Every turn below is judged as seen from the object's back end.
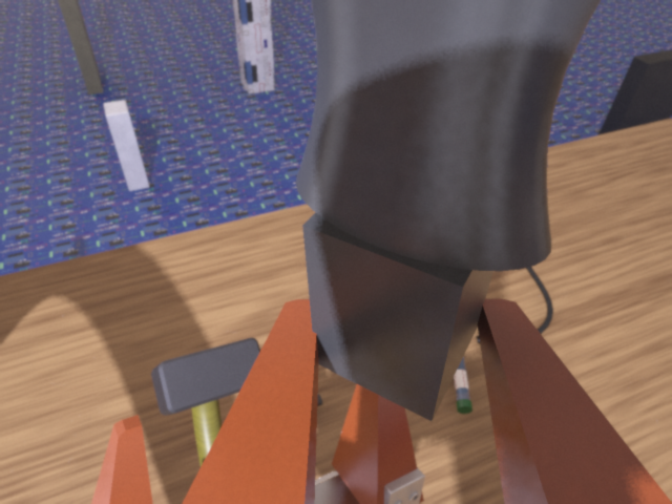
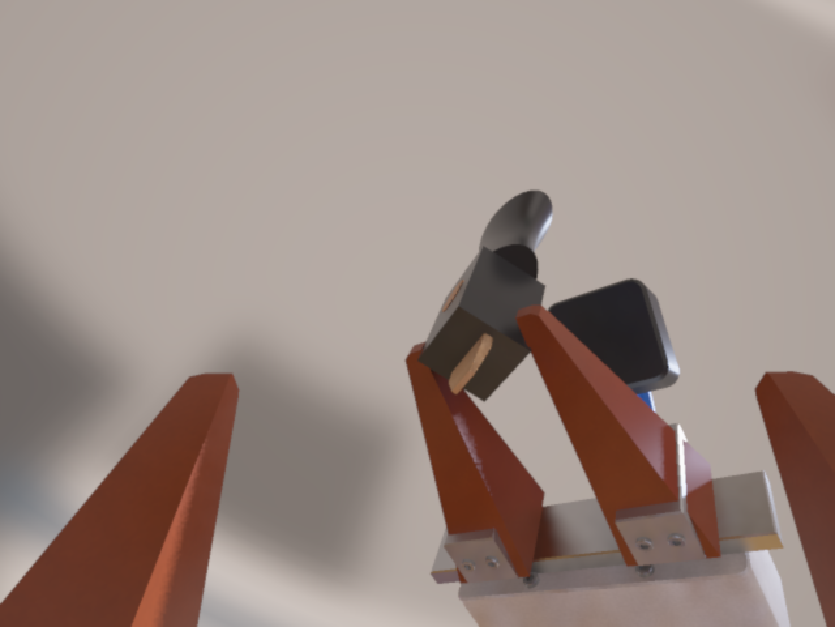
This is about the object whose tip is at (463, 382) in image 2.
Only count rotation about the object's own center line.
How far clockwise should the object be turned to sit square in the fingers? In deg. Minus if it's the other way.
-29.9

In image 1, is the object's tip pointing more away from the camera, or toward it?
Away

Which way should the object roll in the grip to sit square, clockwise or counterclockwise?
Counterclockwise
